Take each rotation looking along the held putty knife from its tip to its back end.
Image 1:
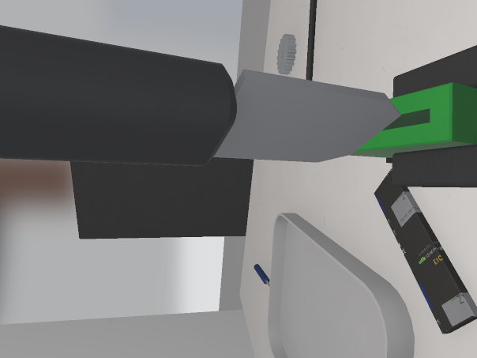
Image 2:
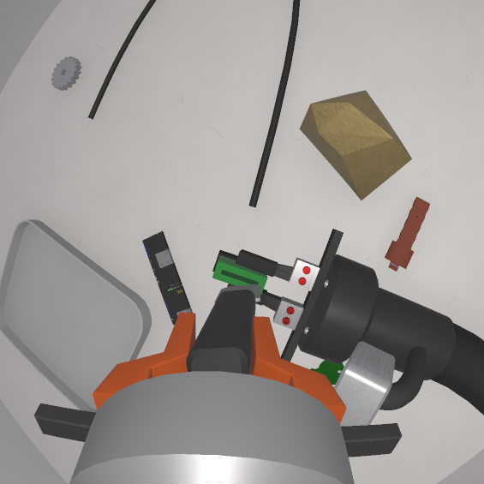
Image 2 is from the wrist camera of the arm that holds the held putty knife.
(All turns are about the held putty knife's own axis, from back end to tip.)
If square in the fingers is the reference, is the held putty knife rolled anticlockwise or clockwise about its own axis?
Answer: clockwise
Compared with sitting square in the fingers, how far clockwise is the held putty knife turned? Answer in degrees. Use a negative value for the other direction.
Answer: +10
